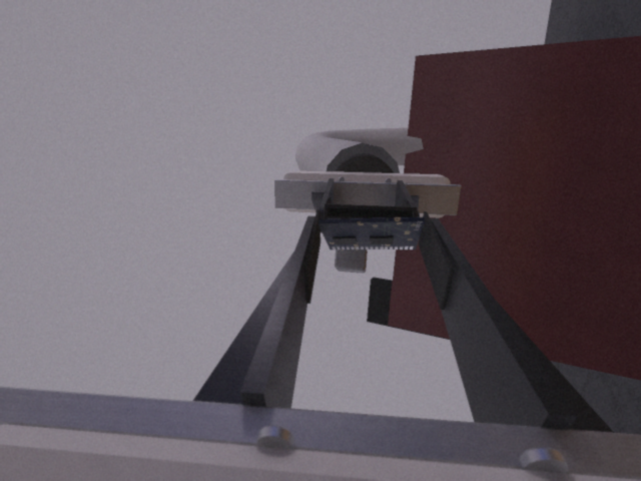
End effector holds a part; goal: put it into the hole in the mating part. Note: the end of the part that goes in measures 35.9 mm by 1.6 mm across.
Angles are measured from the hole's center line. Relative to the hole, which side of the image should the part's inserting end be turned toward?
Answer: Left
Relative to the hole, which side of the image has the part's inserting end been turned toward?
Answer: Right
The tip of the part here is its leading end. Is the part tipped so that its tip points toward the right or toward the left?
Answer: Its tip points toward the right.
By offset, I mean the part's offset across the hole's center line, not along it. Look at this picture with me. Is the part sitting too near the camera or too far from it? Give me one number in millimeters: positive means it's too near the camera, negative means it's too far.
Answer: +17.6 mm
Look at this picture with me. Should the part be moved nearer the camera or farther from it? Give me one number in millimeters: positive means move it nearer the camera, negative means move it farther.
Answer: -17.6 mm
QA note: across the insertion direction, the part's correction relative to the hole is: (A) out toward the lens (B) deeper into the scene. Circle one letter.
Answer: B
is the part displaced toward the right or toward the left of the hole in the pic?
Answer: toward the right
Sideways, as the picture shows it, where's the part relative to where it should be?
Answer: Too far right
